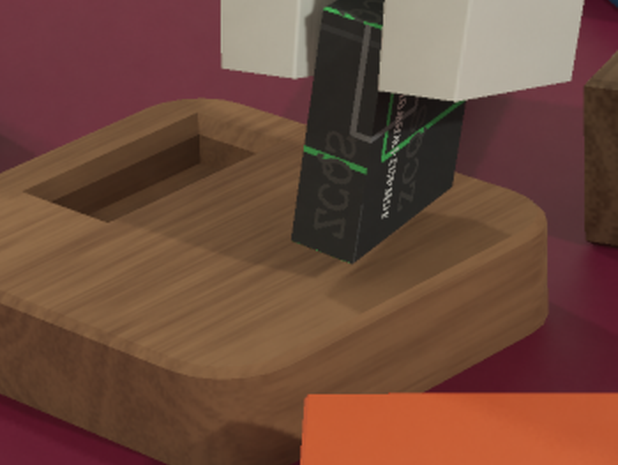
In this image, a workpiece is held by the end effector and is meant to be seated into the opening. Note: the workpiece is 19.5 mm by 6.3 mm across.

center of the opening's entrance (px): [154, 165]
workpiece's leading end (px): [372, 214]
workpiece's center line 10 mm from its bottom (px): [387, 118]
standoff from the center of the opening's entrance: 2.8 mm
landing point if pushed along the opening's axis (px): [373, 242]

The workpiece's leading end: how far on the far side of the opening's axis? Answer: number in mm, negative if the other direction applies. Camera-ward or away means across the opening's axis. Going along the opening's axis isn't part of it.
-19.4

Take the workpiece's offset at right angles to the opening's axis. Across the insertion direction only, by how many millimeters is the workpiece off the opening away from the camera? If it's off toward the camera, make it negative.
-19.4 mm

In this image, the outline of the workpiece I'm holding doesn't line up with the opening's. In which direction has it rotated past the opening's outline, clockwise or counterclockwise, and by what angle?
Counterclockwise, 13°.

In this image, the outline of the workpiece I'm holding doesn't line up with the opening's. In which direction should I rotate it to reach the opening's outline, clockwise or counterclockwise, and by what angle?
Clockwise, 13°.

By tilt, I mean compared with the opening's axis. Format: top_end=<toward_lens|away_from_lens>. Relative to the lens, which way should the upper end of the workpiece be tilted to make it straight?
top_end=away_from_lens

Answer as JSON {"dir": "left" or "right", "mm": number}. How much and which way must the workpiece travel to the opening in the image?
{"dir": "left", "mm": 20.3}

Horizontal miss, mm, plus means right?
20.3 mm

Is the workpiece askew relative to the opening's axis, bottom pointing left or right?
left

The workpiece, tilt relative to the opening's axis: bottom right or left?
left
